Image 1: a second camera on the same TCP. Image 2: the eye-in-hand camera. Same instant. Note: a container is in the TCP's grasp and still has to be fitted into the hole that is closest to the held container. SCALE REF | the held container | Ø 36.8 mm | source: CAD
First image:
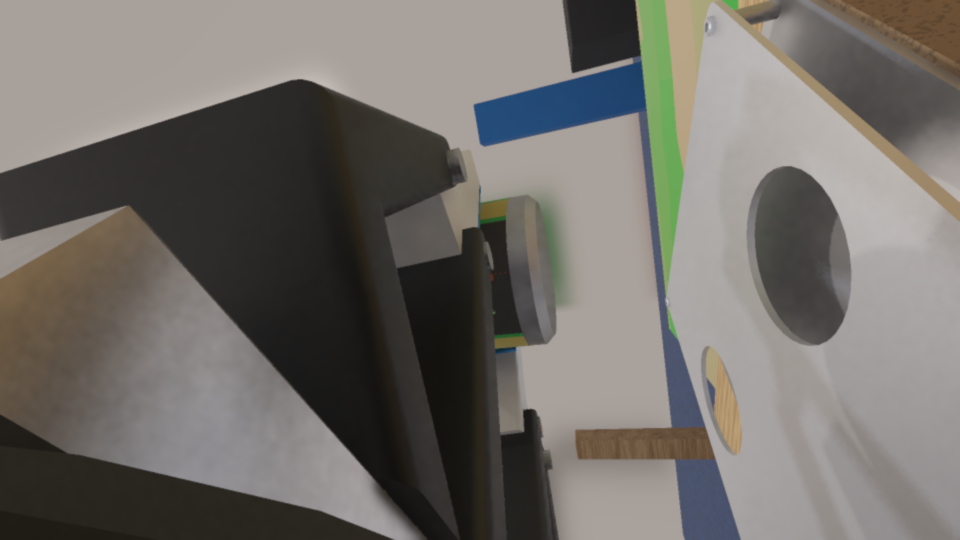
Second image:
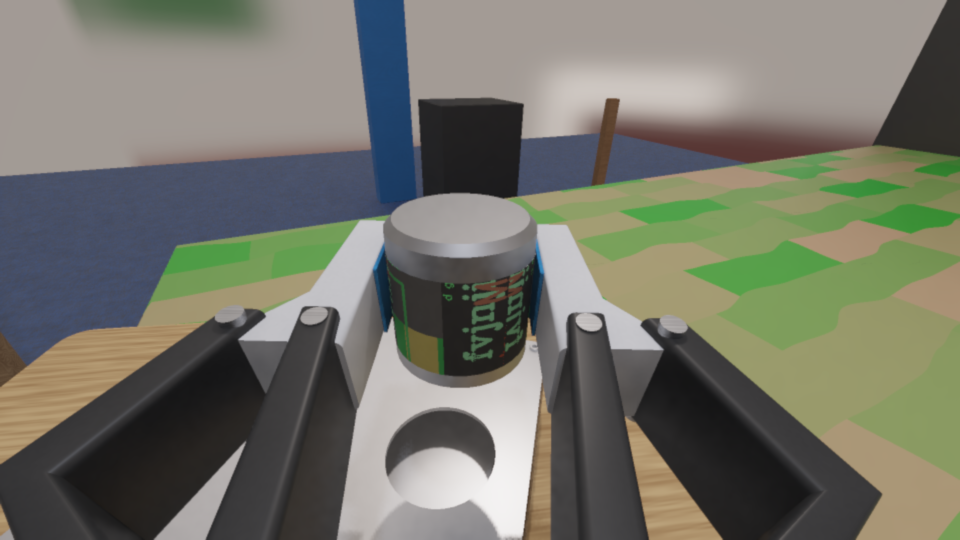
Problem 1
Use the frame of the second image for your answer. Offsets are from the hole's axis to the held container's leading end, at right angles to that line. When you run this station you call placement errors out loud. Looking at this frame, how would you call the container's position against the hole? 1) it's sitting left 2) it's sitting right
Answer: 2

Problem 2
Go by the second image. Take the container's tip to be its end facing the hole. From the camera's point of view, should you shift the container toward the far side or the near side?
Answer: The far side

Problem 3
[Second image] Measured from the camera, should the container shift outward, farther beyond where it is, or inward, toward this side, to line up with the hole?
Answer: Outward
